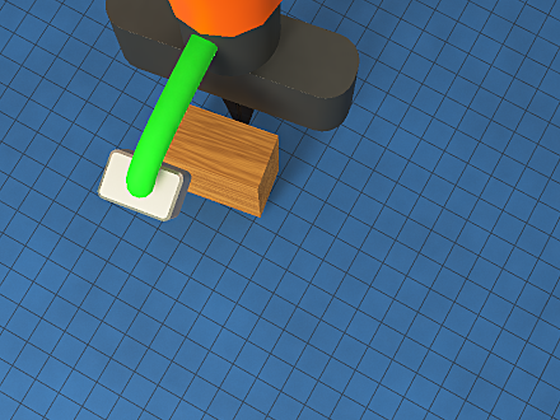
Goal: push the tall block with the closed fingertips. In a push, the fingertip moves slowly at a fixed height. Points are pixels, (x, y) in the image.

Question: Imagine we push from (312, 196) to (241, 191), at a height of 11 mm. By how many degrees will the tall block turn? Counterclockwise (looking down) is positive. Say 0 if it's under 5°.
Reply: -8
